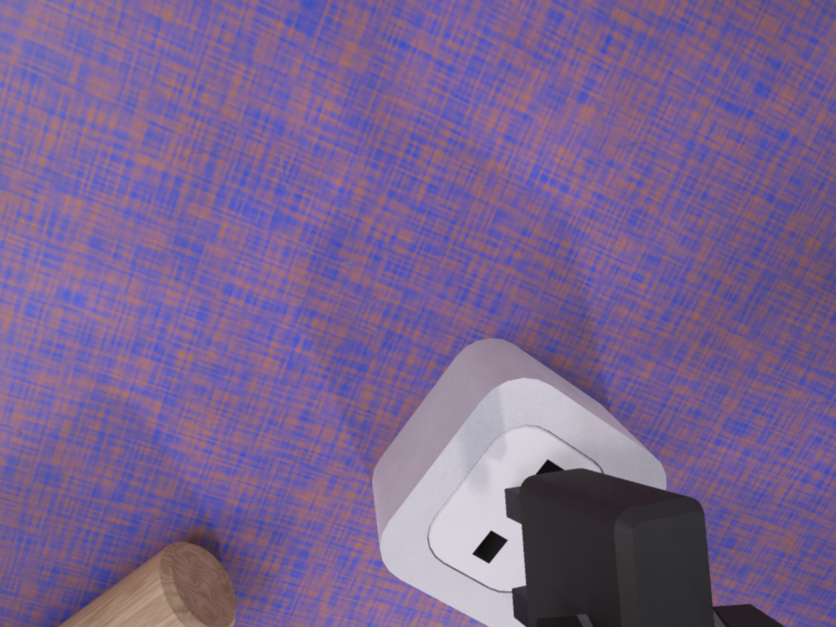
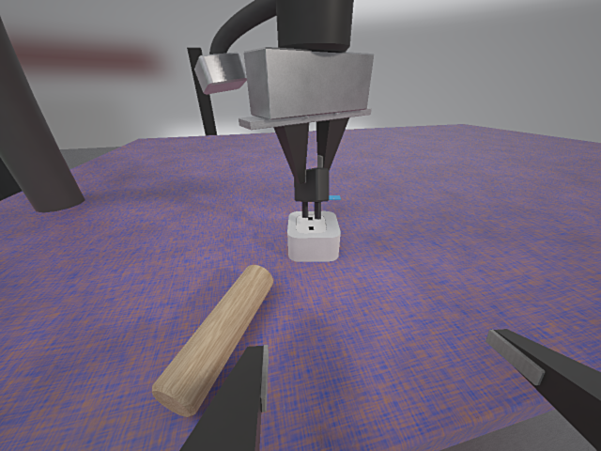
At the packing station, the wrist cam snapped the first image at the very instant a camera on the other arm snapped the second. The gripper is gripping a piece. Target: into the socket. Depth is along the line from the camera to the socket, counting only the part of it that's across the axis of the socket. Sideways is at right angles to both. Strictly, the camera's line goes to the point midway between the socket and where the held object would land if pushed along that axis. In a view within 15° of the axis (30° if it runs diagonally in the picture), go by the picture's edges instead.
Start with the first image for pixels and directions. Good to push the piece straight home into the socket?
No. Swing the piece's tail end 19 deg left and 12 deg farther from the camera, pivoting on its tip. Turn it 35 deg clockwise, as seen from its tail end. Move the piece 4 mm right and 3 mm closer to the camera. Then push it straight in.
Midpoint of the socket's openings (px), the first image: [517, 512]
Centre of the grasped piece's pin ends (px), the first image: [515, 550]
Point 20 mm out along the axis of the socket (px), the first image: [545, 567]
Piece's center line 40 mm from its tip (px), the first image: [633, 618]
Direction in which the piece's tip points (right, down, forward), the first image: [-0.33, 0.07, 0.94]
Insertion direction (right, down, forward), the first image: [-0.13, -0.26, 0.96]
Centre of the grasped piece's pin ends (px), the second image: [311, 218]
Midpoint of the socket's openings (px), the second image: [310, 223]
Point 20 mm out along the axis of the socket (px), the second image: [311, 206]
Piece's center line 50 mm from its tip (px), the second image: [310, 170]
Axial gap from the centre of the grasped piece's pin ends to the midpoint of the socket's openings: 8 mm
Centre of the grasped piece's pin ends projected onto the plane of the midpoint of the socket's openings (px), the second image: [311, 225]
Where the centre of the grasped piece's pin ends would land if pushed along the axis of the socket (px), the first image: [505, 528]

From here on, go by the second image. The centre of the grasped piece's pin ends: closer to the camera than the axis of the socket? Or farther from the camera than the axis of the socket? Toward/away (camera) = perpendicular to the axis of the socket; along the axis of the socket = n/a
Closer

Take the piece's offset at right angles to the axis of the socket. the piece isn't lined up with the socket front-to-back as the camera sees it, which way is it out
forward, toward the camera
